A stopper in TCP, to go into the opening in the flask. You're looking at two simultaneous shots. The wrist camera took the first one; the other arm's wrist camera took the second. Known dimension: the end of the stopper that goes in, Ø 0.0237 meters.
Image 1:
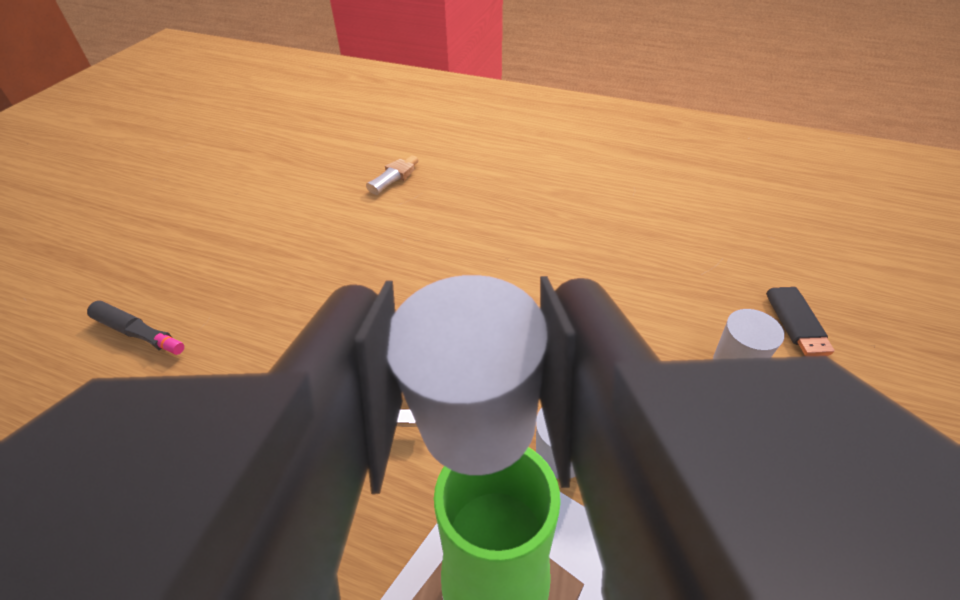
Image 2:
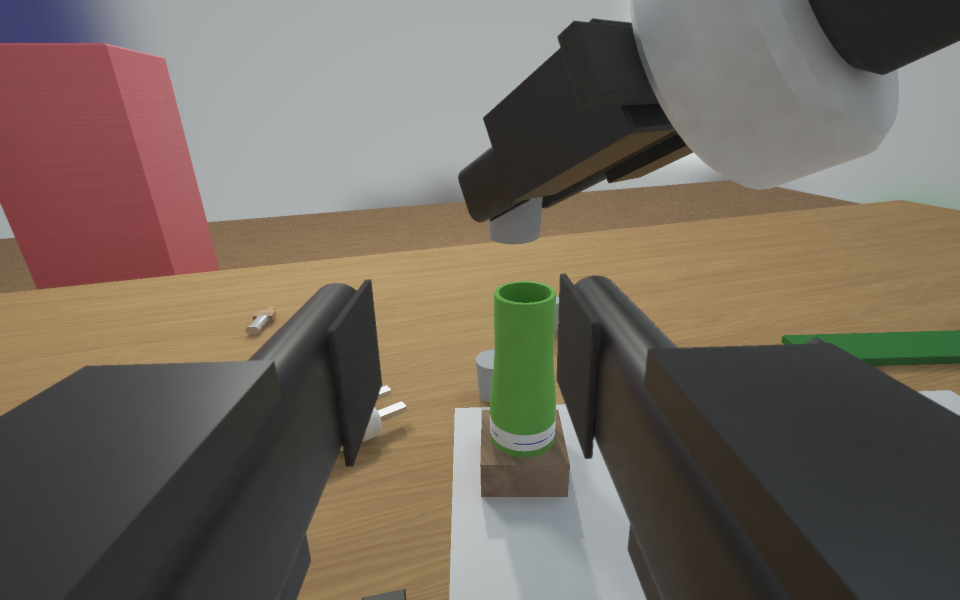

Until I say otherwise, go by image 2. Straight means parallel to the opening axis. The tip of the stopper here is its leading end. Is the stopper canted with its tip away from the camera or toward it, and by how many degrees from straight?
Tip away from the camera, 3°
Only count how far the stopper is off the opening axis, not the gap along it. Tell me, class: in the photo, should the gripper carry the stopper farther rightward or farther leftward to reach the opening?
It should carry it farther rightward.
